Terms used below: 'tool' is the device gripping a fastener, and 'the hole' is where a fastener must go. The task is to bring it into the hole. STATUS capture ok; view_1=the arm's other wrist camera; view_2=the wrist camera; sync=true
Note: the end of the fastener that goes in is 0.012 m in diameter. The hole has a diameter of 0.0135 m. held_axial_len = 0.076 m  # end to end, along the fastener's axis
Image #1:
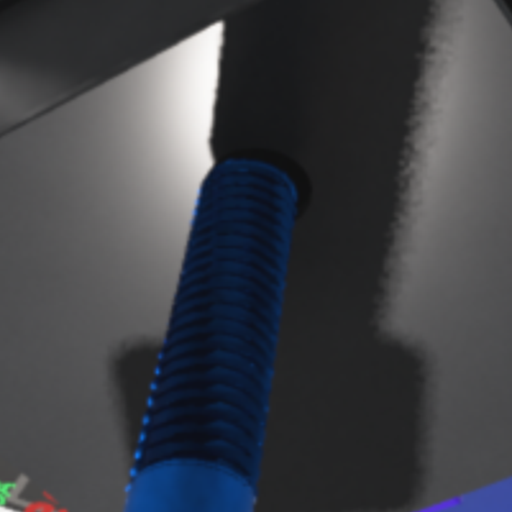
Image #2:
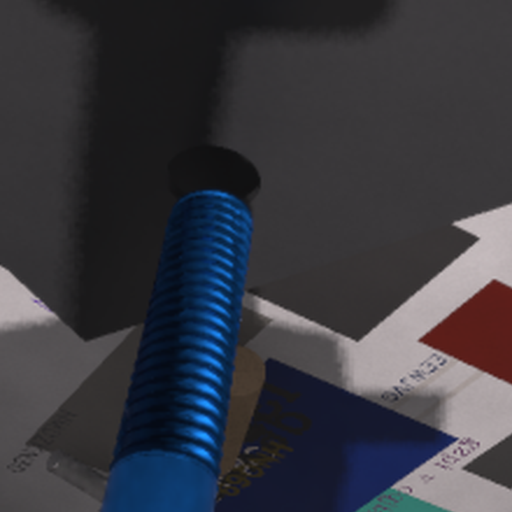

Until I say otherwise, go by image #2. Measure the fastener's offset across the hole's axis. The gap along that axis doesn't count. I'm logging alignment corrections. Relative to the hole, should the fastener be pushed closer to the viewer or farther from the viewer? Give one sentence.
It should be pushed closer to the viewer.

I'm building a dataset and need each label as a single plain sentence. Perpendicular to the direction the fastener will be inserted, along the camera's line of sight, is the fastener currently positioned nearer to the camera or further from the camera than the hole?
It is positioned further from the camera.

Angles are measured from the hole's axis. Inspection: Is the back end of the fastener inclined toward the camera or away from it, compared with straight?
The back end is inclined 3.0° toward the camera.

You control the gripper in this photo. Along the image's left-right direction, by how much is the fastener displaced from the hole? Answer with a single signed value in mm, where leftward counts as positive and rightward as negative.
-1 mm
